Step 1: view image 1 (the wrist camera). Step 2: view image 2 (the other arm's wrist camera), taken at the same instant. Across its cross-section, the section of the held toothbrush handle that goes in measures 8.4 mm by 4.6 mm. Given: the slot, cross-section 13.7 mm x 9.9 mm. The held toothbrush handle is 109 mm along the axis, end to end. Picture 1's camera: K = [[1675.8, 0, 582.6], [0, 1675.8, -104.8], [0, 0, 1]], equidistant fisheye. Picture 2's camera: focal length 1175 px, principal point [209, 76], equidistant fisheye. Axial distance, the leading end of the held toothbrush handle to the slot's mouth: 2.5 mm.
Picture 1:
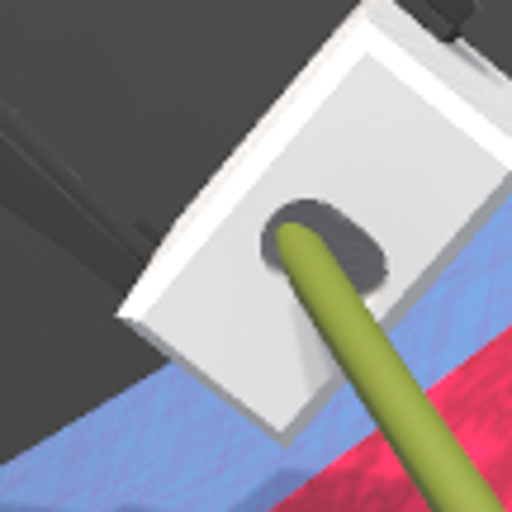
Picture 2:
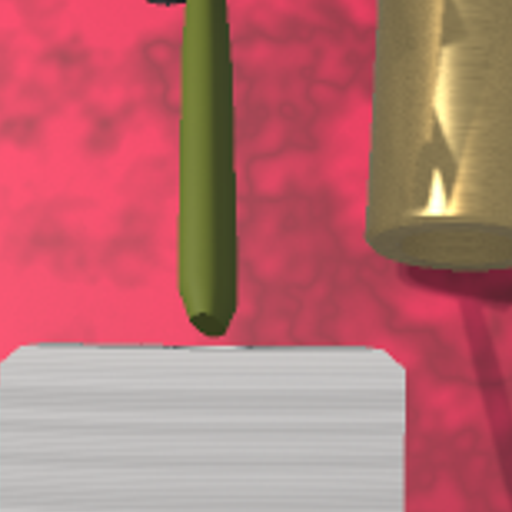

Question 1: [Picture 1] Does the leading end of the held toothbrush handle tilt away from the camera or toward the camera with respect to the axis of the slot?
toward
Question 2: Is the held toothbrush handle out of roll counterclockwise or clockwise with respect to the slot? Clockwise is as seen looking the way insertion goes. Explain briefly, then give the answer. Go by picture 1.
Across its leading end, its midline runs from [279, 247] to [304, 235]
Matched to the slot, that would run from [283, 251] to [300, 231]
So it's rolled about 32° clockwise
Answer: clockwise
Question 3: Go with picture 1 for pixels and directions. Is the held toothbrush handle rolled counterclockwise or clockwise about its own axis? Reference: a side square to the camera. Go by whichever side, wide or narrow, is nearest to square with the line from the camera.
clockwise
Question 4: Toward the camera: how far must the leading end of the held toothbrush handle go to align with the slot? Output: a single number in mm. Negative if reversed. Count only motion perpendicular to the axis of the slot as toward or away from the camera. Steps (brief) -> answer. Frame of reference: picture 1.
Picture 1: leading end at [292, 241], slot at [323, 258]
Picture 2: leading end at [208, 325], slot at [208, 347]
Let g be the gap along the axis, d the offset away from picture 1's camera, and s the offset to the right in picture 1
s ≈ -3.5 mm
In picture 1 it looks -0.7 mm out along the axis: 0.29 g + 0.96 d + 0.03 s = -0.7
In picture 2 it looks 2.4 mm out along the axis: 1.0 g + 0.01 d + 0.03 s = 2.4
Solving: g = 2.5 mm, d = -1.4 mm
Answer: -1.4
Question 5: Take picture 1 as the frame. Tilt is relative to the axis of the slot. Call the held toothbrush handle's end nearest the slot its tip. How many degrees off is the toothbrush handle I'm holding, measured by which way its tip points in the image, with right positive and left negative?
-32°
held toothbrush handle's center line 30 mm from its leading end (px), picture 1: [419, 438]
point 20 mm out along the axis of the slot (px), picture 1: [305, 321]
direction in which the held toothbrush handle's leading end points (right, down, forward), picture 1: [-0.49, -0.42, 0.77]
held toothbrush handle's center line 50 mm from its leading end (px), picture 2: [207, 16]
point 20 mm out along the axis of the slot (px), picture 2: [210, 167]
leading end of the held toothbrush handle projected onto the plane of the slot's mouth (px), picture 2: [208, 348]
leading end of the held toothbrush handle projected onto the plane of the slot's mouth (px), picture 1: [294, 234]
